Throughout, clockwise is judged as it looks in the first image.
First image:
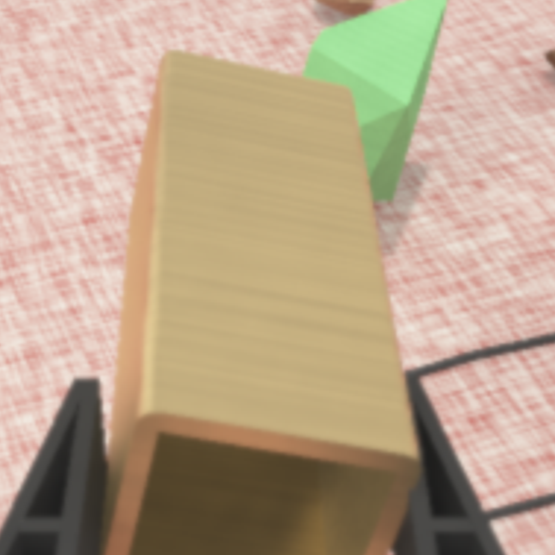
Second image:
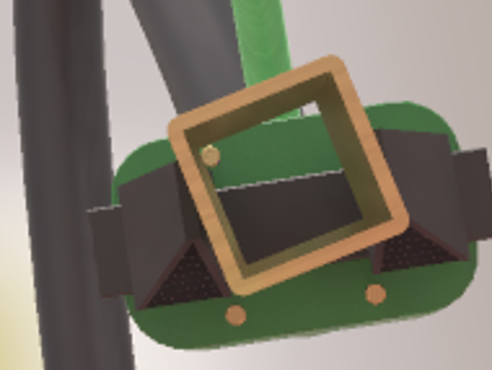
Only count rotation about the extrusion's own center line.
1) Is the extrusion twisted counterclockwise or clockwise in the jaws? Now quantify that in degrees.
Clockwise, 13.1°
